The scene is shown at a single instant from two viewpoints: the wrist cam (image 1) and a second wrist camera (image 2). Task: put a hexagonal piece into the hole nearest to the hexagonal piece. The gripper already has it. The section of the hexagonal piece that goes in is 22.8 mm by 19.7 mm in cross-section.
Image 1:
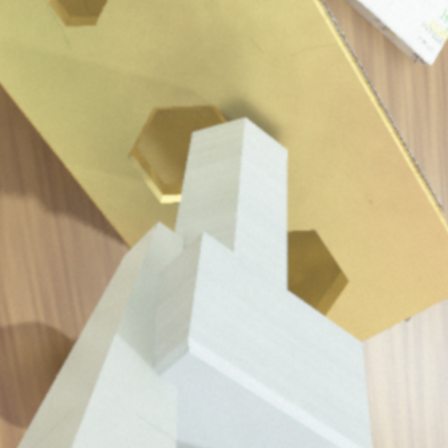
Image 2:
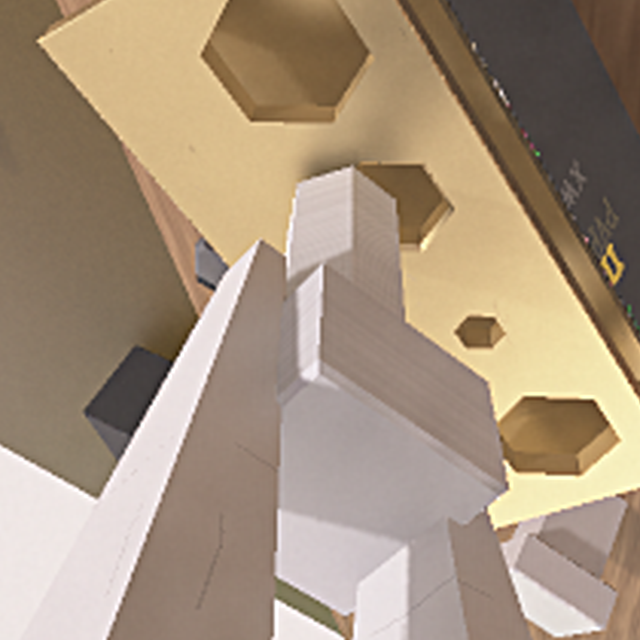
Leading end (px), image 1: (235, 164)
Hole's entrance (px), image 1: (187, 154)
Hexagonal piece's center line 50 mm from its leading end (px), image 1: (218, 334)
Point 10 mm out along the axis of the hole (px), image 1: (186, 175)
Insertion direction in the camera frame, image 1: [-0.06, -0.43, 0.90]
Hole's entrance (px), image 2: (392, 208)
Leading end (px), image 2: (341, 216)
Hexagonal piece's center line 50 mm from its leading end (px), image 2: (337, 378)
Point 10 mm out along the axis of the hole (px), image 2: (389, 238)
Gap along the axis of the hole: 4.2 mm
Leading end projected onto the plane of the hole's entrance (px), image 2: (343, 204)
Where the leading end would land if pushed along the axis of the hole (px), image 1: (234, 155)
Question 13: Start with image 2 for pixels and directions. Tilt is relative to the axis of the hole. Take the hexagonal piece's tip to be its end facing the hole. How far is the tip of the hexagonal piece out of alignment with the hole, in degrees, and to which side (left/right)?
4 degrees, left
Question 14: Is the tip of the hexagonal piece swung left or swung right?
It's swung left.
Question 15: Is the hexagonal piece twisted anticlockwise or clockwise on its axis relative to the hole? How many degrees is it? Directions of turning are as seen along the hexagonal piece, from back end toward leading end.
Anticlockwise, 18°
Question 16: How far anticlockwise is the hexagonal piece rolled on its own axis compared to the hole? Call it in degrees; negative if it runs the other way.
18
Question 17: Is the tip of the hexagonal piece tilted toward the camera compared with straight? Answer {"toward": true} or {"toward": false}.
{"toward": false}
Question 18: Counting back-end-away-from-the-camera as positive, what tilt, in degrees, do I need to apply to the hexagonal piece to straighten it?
8 degrees
